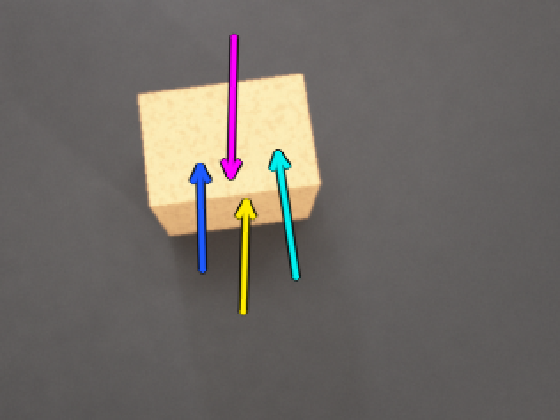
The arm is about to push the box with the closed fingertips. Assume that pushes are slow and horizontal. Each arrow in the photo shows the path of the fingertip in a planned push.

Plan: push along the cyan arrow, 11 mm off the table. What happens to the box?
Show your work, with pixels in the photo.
The push goes from (296, 277) to (277, 153).
In the photo, it goes mostly up.
The center of mass is at (230, 161). Projected to the push's height, it's at (232, 173).
The push's line passes right of the center of mass.
Pushing up, right of the center of mass, turns it counterclockwise.
Answer: It slides, and turns counterclockwise by about 45° (seen from above).
